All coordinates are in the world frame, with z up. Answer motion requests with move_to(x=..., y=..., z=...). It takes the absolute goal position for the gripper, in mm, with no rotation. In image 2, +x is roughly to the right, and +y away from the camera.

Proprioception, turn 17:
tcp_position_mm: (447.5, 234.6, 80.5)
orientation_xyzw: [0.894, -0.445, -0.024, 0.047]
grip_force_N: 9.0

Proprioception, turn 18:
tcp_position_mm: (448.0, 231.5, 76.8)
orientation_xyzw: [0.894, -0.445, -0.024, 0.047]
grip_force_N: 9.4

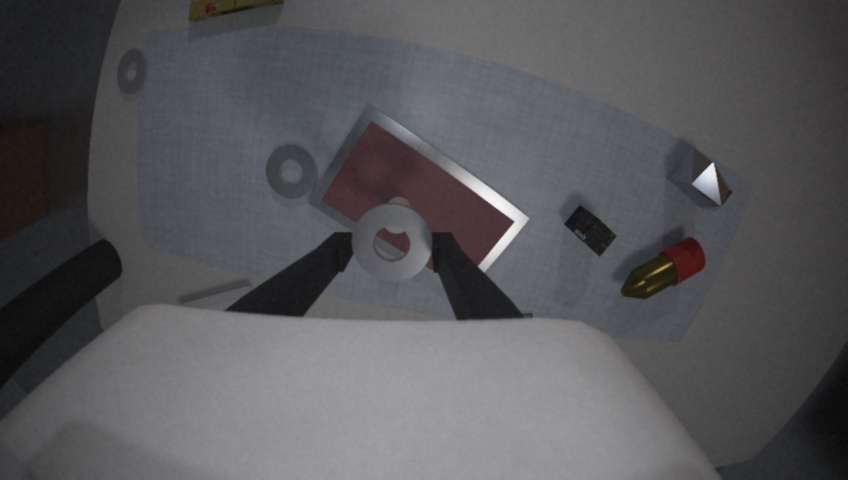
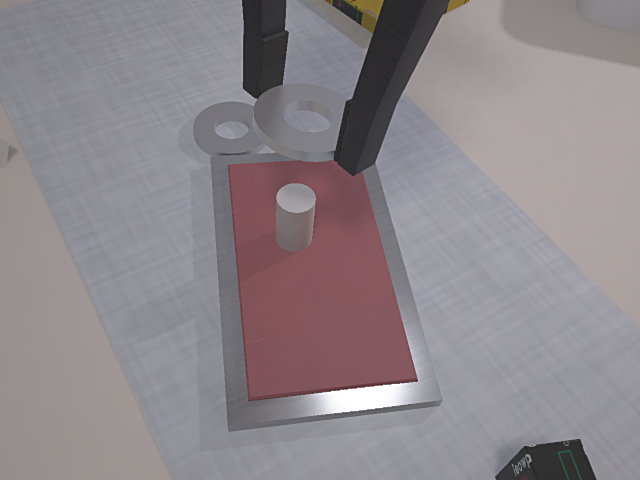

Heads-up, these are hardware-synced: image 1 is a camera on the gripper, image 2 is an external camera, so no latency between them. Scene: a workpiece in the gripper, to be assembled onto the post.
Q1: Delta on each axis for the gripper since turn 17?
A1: (0.5, -3.1, -3.7)

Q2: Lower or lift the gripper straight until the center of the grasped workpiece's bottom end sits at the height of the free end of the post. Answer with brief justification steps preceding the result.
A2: Now at (448.0, 231.5, 76.8)
Move by (0.0, 0.0, -39.3)
x: 448.0 + 0.0 = 448.0
y: 231.5 + 0.0 = 231.5
z: 76.8 - 39.3 = 37.5
So: move_to(x=448.0, y=231.5, z=37.5)
